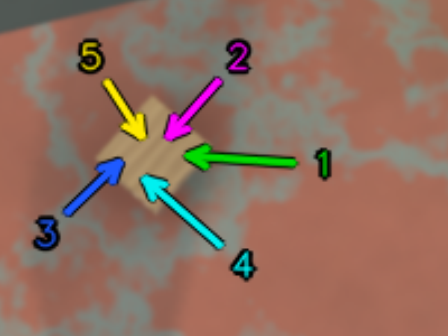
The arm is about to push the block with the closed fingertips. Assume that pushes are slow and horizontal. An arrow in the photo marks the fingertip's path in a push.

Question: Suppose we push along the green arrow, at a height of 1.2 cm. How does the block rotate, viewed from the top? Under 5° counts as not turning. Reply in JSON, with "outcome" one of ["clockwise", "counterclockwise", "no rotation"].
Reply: {"outcome": "counterclockwise"}
